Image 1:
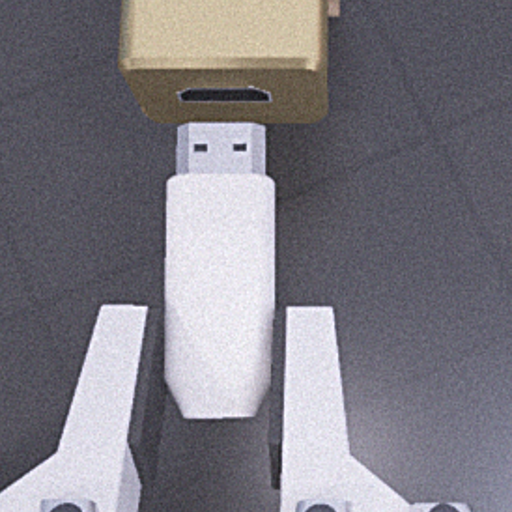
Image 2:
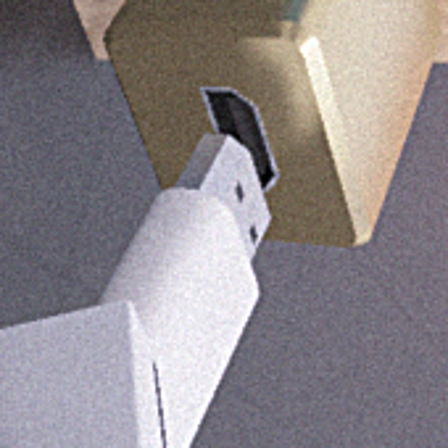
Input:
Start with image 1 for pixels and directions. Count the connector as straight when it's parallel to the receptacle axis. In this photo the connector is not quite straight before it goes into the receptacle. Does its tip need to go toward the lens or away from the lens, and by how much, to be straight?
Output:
Away from the lens, 2.2°
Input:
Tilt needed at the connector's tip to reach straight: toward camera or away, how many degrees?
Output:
Away, 2.2°
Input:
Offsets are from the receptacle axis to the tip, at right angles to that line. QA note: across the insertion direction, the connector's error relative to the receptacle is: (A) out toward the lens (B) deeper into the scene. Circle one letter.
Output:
A
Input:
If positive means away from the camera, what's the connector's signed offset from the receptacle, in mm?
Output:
-2.0 mm
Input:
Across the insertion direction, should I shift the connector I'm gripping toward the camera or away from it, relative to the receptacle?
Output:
I should shift it away from the camera.
